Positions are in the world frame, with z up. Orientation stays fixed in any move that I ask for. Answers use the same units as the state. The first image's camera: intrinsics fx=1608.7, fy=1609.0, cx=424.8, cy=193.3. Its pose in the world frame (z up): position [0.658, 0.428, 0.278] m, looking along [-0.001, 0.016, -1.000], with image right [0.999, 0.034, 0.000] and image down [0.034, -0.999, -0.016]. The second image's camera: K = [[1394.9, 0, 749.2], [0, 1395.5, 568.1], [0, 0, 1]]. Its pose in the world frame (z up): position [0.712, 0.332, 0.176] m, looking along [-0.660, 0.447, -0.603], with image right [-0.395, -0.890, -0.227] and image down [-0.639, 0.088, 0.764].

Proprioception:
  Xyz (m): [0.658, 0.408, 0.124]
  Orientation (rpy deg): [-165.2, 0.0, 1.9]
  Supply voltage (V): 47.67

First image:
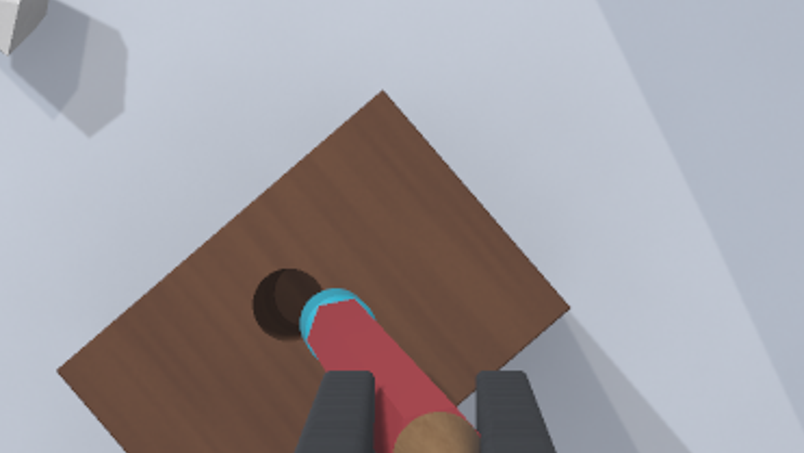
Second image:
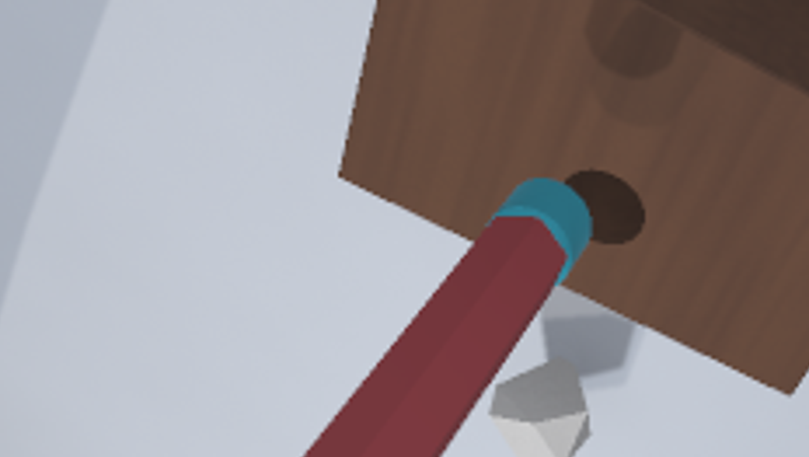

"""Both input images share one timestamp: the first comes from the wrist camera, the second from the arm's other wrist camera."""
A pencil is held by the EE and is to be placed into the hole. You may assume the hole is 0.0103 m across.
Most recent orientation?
[-165.2, 0.0, 1.9]
